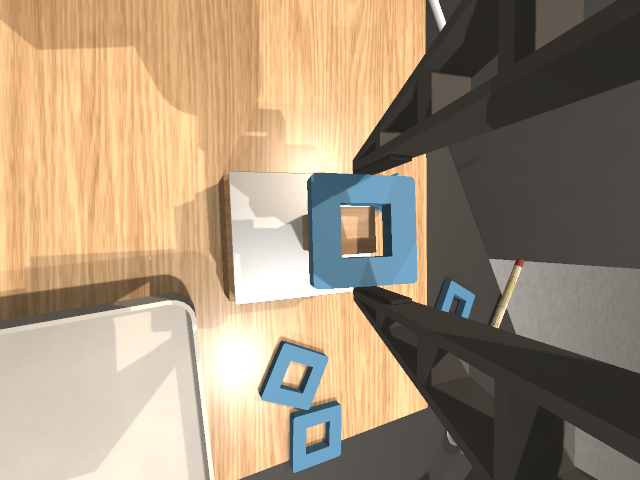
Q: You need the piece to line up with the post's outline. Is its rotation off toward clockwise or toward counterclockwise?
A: It's off toward clockwise.

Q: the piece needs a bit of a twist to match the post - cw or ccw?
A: ccw

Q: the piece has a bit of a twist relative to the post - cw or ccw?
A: cw

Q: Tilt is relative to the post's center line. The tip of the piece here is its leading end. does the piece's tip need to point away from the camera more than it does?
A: no

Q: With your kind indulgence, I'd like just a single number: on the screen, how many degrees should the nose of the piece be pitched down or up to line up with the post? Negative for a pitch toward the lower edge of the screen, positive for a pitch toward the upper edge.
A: +2°

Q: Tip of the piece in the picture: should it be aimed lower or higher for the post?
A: higher

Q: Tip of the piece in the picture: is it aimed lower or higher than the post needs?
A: lower
